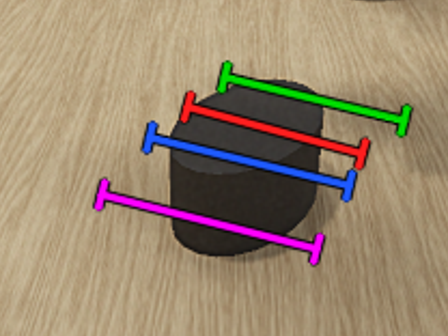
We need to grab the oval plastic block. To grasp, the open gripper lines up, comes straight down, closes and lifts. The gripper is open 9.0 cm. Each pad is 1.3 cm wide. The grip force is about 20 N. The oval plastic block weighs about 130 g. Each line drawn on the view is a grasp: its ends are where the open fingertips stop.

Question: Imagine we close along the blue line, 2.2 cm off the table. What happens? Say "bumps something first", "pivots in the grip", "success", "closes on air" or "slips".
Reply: success
